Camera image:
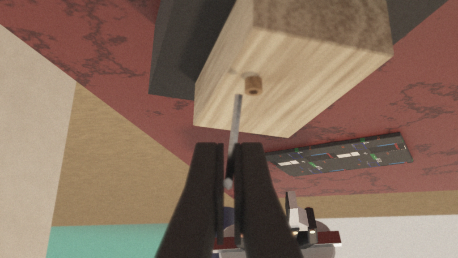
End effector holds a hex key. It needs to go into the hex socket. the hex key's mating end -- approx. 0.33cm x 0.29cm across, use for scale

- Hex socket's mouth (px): [253, 92]
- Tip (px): [238, 94]
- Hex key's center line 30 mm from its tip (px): [229, 176]
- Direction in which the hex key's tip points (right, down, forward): [0.12, -0.98, 0.18]
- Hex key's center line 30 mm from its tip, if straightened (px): [237, 174]
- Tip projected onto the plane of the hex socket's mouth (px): [238, 90]

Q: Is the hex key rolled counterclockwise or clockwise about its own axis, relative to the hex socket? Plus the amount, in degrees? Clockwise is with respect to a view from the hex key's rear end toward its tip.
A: Hard to tell from this view: somewhere between 11 degrees clockwise and 40 degrees counterclockwise. A closer look or another angle would help.

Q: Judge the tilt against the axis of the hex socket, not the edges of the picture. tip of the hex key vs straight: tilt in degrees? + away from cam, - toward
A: -11°

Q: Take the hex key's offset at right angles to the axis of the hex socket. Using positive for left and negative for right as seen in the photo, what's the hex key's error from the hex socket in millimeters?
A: +5 mm

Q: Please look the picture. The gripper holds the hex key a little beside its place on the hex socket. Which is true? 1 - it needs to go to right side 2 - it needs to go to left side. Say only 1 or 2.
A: 1

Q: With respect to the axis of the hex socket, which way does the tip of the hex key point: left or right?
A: Right

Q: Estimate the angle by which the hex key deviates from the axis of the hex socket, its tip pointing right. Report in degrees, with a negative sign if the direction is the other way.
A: 6

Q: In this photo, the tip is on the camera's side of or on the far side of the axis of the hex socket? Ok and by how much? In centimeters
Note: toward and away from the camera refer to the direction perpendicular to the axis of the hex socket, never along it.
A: Camera's side, 0.1 cm
